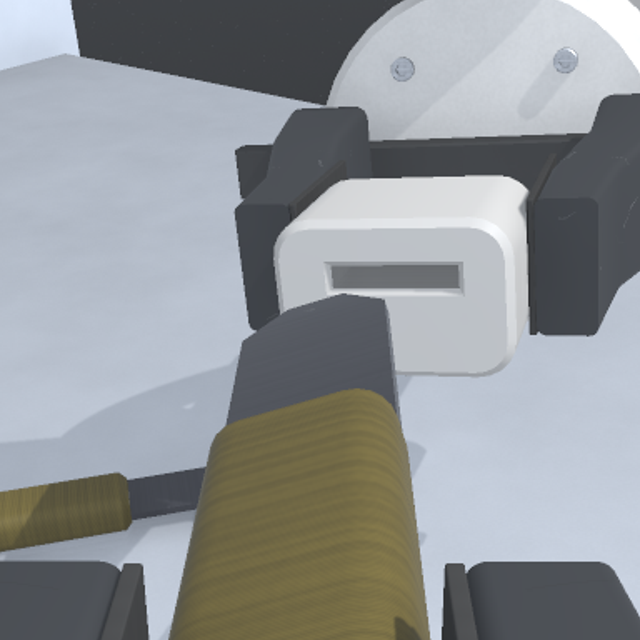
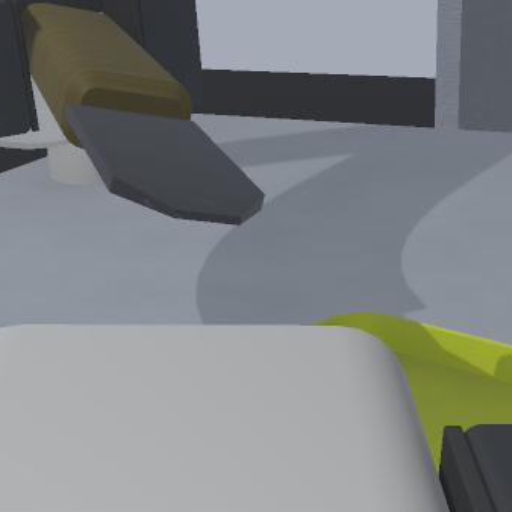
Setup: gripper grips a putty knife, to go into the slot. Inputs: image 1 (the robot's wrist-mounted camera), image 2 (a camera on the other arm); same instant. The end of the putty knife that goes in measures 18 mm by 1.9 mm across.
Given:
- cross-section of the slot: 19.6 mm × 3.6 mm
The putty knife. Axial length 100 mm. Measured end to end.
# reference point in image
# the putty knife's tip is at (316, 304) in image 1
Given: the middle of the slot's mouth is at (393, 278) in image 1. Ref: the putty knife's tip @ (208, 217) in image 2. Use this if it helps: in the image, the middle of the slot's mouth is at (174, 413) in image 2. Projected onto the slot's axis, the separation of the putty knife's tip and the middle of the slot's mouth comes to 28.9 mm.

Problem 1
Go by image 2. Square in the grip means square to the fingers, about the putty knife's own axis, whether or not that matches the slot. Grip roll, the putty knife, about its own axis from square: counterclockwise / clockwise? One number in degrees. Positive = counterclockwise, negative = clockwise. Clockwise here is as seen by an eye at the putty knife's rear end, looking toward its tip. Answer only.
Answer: +17

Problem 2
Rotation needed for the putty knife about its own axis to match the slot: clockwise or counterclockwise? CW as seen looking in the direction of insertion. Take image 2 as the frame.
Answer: Clockwise

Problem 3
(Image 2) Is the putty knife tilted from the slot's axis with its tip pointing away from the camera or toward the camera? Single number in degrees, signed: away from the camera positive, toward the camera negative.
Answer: -2

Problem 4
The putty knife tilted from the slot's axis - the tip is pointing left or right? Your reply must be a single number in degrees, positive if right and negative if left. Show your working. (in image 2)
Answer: Tip at (208, 217)
50 mm back along its center line: (116, 101)
If it were straight, that would be at (210, 94)
The difference has a component of 93.3 px left
At about 6.81 px/mm, that's 93.3 / 6.81 = 13.7 mm
Its rear end leans asin(13.7 / 50) = 16° that way, so its tip points right
Answer: +16

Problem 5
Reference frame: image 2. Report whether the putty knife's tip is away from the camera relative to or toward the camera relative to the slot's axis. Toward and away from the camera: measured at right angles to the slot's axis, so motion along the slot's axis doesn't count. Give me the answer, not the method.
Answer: Toward

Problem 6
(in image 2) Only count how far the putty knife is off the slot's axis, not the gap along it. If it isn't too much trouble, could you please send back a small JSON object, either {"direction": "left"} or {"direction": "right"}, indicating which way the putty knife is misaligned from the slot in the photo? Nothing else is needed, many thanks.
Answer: {"direction": "right"}

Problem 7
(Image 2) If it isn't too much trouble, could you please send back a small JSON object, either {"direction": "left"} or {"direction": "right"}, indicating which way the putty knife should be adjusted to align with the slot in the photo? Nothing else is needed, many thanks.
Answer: {"direction": "left"}
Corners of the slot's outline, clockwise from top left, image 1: (329, 267), (457, 266), (458, 290), (331, 289)
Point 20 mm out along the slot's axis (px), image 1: (358, 326)
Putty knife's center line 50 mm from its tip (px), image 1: (307, 498)
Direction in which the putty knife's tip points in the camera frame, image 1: [0.01, -0.42, 0.91]
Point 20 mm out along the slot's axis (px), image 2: (181, 307)
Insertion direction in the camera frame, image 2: [0.01, 0.43, -0.90]
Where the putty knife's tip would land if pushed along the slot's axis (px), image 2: (205, 347)
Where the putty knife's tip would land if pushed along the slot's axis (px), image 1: (373, 238)
